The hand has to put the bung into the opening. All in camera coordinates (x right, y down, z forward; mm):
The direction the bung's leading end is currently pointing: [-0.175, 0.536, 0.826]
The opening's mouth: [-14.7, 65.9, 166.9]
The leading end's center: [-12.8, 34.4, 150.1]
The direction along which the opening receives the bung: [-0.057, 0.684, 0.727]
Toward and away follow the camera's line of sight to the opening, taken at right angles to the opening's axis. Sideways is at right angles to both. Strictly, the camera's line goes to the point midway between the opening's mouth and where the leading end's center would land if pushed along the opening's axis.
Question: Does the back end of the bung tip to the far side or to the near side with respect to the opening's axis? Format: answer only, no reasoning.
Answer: near side

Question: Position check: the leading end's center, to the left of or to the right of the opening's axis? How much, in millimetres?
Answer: right, 0.7 mm

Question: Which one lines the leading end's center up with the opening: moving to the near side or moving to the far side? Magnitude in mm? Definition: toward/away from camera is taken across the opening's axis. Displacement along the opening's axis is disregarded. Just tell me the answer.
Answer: near side, 11.4 mm

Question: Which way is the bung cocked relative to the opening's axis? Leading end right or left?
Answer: left
